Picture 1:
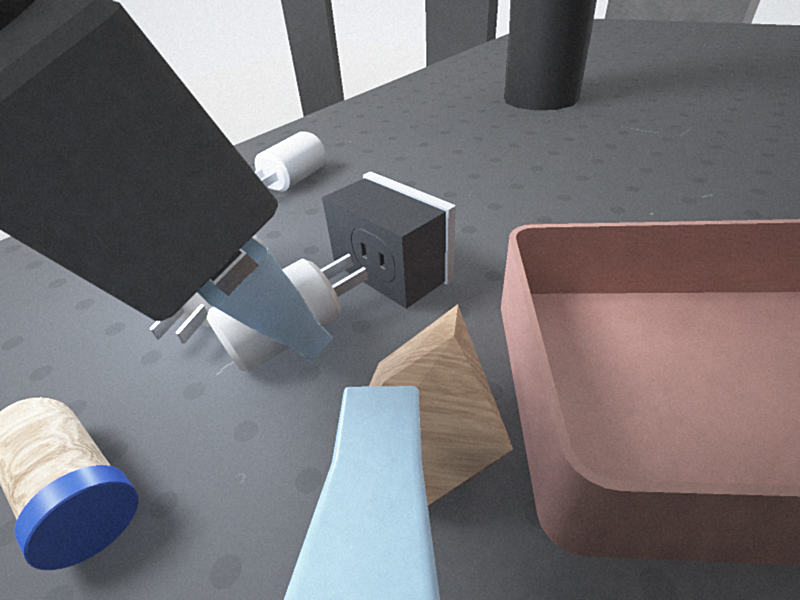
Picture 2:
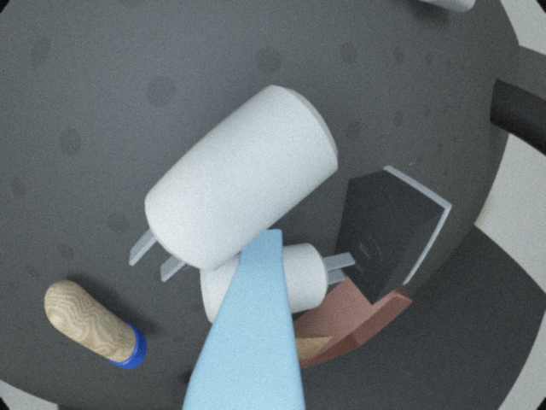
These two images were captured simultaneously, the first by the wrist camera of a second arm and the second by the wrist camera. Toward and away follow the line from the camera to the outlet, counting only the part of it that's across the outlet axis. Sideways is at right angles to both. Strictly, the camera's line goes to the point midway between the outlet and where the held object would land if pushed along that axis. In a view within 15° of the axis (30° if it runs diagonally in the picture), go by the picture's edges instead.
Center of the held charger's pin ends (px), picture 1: [358, 265]
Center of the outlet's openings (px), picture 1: [372, 255]
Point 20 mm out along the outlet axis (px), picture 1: [339, 275]
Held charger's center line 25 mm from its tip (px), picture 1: [311, 293]
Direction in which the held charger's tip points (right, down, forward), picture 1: [0.79, -0.51, 0.34]
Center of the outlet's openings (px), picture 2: [362, 258]
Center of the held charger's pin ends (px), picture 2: [347, 266]
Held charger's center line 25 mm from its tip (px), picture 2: [301, 277]
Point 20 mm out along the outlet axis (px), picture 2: [330, 274]
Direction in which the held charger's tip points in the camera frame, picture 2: [0.96, -0.07, 0.28]
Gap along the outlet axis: 0.009 m
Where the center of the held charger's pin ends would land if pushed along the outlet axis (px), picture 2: [361, 259]
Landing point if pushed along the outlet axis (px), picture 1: [373, 257]

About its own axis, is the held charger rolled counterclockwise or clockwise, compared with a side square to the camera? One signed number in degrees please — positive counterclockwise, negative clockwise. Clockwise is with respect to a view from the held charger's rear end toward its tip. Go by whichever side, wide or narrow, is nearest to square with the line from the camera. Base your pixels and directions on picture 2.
32

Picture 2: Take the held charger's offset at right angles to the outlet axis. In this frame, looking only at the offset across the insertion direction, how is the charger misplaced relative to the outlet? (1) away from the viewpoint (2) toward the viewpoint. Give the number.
1

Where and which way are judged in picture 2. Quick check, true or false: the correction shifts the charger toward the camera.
True

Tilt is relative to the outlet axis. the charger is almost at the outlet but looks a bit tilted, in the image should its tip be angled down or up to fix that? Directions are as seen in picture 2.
its tip should be angled up.

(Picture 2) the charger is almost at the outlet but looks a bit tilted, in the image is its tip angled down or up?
its tip is angled down.
